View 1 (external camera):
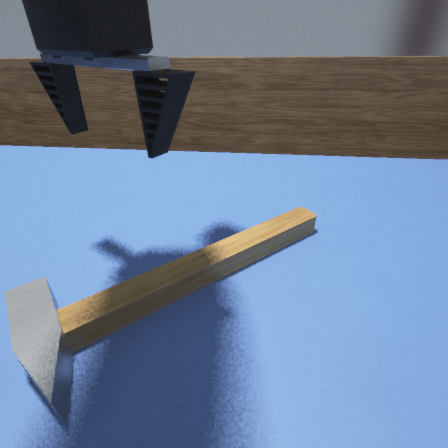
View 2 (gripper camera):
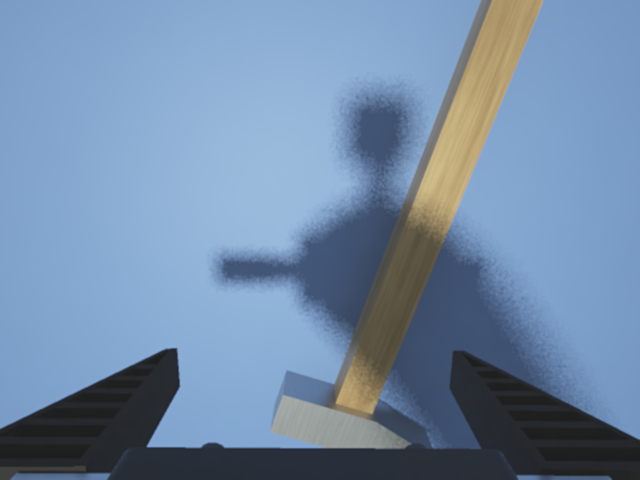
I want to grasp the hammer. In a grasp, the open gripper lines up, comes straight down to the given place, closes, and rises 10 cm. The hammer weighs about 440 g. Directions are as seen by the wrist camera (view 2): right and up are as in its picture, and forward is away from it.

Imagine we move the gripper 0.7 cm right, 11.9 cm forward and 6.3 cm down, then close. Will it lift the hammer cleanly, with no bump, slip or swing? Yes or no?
Yes

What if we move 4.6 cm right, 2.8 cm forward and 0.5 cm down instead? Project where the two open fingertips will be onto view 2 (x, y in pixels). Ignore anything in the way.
(326, 356) and (545, 358)

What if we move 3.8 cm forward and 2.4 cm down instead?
(213, 395) and (419, 397)

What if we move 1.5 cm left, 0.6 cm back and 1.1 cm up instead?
(117, 337) and (406, 339)

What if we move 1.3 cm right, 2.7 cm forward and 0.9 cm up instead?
(239, 321) and (461, 323)

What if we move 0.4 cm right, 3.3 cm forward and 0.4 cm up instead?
(219, 329) and (432, 330)

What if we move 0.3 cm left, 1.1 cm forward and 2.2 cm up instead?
(181, 291) and (430, 293)
